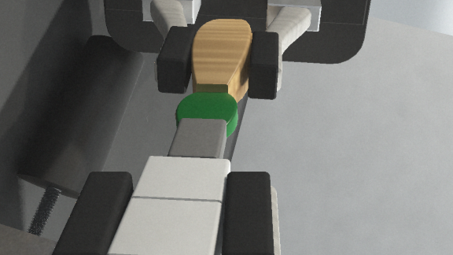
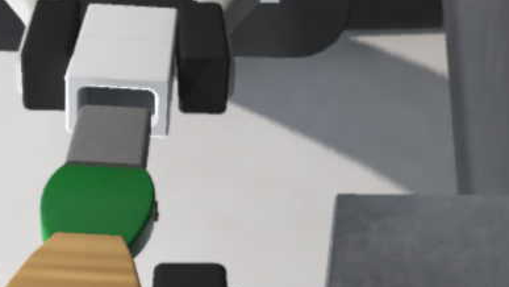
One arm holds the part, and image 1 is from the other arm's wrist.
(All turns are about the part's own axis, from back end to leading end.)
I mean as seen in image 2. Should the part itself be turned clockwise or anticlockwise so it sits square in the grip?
Anticlockwise

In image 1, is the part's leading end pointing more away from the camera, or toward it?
Toward
